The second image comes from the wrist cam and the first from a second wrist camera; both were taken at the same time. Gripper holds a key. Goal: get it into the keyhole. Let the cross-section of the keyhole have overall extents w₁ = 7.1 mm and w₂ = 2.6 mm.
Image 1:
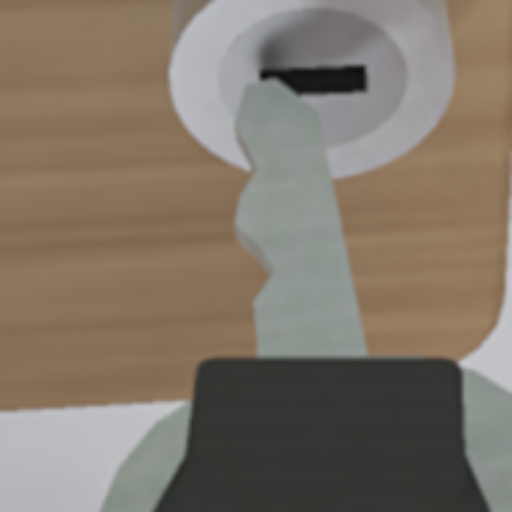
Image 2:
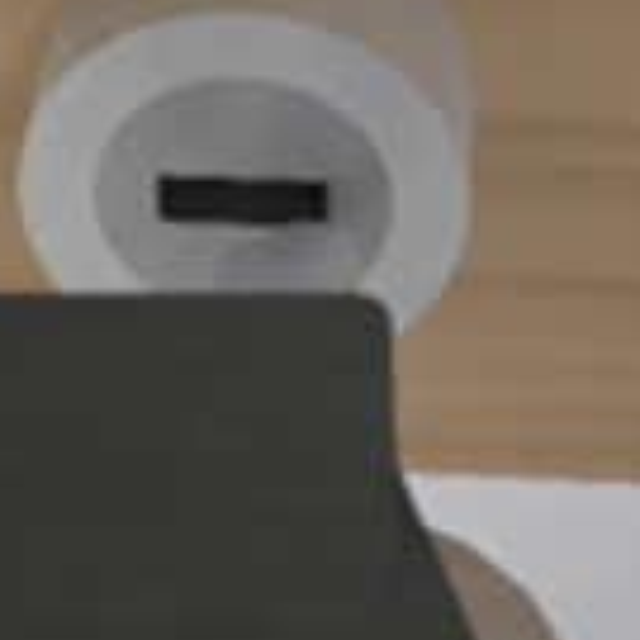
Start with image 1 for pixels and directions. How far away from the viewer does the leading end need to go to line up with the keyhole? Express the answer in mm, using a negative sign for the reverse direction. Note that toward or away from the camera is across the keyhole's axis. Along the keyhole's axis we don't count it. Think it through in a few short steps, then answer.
Image 1: leading end at (261, 90), keyhole at (313, 80)
Image 2: leading end at (321, 245), keyhole at (242, 201)
Let g be the gap along the axis, d the offset away from image 1's camera, and s the offset to the right in image 1
s ≈ -3.4 mm
In image 1 it looks 0.4 mm out along the axis: 0.67 g + 0.74 d + 0.02 s = 0.4
In image 2 it looks 1.3 mm out along the axis: 0.61 g - 0.79 d + 0.07 s = 1.3
Solving: g = 1.5 mm, d = -0.8 mm
Final answer: 0.8
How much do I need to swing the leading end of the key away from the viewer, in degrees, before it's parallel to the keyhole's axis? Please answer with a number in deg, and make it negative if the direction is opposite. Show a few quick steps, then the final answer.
If it were straight, the key would be seen about 43° from end-on
It's seen about 54° from end-on
Its tail end leans 54 - 43 = 11° away from the viewer, so its leading end points toward the viewer
Final answer: 11
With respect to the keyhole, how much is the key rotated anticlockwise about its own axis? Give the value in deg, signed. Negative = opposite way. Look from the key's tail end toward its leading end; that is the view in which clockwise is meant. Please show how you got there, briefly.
Across its leading end, its midline runs from (246, 92) to (276, 88)
Matched to the keyhole, that would run from (246, 92) to (276, 88)
So it's rolled about 0°
Final answer: 0
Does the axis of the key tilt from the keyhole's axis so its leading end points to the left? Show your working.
Leading end at (261, 90)
10 mm back along its center line: (284, 220)
If it were straight, that would be at (262, 202)
The difference has a component of 21.1 px to the right
At about 16.54 px/mm, that's 21.1 / 16.54 = 1.3 mm
Its tail end leans asin(1.3 / 10) = 7° that way, so its leading end points to the left
Final answer: Yes
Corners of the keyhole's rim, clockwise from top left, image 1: (257, 69), (366, 63), (367, 92), (260, 97)
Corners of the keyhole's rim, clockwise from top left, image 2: (156, 172), (328, 179), (328, 229), (158, 222)
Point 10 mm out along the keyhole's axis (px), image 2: (220, 360)
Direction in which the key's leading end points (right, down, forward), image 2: [0.19, -0.31, 0.93]
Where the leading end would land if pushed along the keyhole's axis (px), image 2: (323, 221)
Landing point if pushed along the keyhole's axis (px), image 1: (261, 73)
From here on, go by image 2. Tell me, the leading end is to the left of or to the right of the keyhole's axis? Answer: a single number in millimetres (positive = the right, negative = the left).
3.4
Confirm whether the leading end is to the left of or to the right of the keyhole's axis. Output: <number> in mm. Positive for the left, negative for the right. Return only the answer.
-3.4
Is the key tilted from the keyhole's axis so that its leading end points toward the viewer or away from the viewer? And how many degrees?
Away, 11 deg
